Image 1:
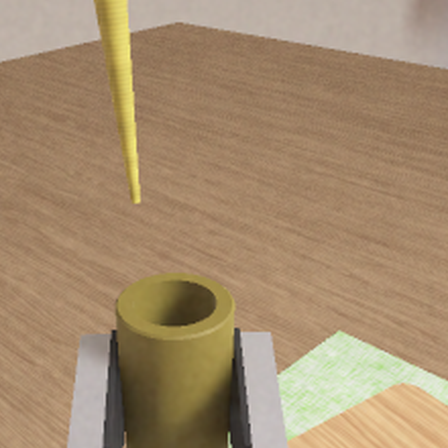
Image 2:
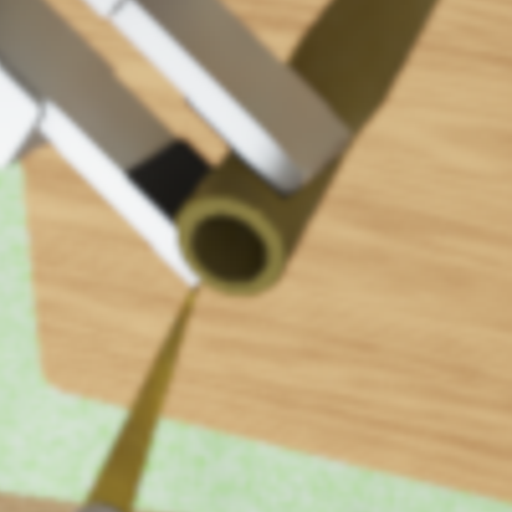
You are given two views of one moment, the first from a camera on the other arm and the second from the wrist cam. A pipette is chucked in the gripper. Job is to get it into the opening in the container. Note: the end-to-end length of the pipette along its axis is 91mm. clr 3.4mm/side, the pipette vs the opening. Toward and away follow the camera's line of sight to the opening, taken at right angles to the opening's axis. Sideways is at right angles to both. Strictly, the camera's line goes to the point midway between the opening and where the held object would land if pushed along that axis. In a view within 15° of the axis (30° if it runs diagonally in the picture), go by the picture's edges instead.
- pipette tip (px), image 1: (135, 202)
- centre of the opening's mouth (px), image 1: (174, 302)
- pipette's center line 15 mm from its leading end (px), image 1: (121, 86)
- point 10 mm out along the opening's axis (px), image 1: (173, 244)
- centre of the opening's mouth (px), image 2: (228, 249)
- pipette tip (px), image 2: (195, 287)
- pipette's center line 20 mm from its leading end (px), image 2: (158, 379)
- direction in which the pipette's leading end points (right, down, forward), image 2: [0.14, -0.64, 0.75]
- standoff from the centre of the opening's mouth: 18 mm
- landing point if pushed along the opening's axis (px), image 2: (236, 221)
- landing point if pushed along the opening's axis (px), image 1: (141, 310)
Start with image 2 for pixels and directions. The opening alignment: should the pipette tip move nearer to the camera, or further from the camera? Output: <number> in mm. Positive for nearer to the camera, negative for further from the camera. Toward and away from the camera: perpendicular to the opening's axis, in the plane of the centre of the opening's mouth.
-5
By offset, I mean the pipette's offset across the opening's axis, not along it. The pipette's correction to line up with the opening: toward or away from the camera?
Away
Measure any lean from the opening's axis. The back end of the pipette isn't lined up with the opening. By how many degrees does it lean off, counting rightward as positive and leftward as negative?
+6°
